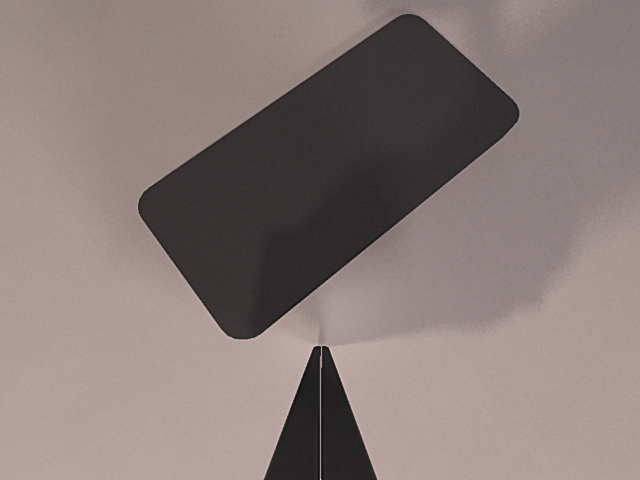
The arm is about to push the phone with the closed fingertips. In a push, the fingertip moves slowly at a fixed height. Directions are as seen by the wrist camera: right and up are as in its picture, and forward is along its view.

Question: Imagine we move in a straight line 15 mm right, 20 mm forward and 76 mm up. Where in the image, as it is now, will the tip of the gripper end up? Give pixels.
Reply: (354, 161)

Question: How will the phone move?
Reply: It slides along with almost no turn.

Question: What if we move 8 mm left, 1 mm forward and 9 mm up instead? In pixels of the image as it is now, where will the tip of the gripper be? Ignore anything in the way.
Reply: (299, 327)

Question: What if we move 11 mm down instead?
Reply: (321, 379)

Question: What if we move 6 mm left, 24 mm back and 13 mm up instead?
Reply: (300, 333)
